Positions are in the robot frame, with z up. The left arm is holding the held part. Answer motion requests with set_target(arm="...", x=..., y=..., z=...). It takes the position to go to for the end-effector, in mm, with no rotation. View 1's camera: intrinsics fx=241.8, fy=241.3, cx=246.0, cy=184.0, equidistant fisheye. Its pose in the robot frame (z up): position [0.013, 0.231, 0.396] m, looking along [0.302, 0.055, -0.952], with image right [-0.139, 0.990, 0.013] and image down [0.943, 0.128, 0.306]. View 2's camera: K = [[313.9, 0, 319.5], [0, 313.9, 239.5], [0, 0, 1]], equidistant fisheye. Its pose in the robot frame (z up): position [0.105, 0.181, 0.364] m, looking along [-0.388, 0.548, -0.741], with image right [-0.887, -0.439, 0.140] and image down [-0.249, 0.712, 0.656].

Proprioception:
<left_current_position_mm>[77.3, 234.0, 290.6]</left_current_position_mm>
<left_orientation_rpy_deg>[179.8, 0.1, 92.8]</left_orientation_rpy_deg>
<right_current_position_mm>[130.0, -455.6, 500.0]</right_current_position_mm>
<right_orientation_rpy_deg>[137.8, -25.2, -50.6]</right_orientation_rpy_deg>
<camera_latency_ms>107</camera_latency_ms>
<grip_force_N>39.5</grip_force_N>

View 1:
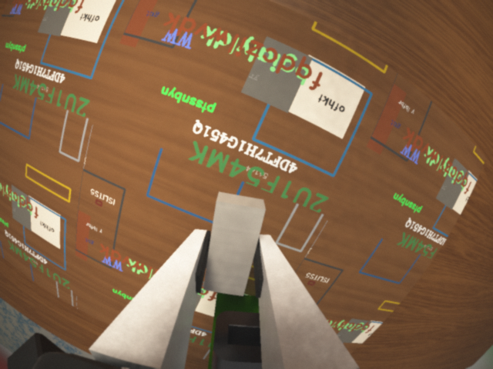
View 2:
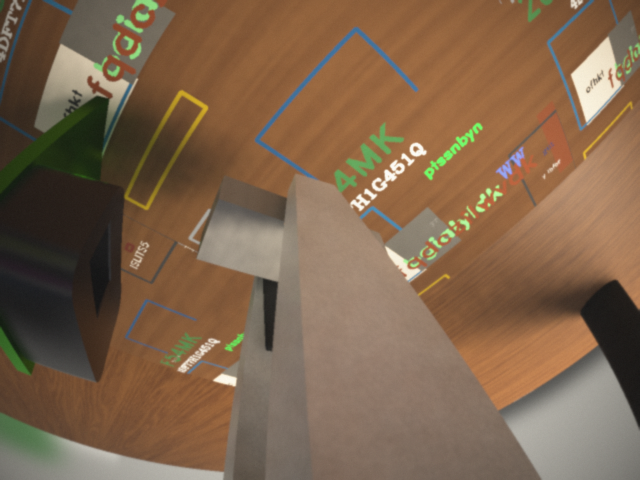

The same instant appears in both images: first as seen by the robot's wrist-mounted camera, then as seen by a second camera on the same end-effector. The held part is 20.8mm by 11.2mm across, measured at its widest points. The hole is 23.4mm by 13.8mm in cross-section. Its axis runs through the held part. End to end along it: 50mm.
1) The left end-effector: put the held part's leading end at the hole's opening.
set_target(arm="left", x=102.8, y=251.1, z=303.6)
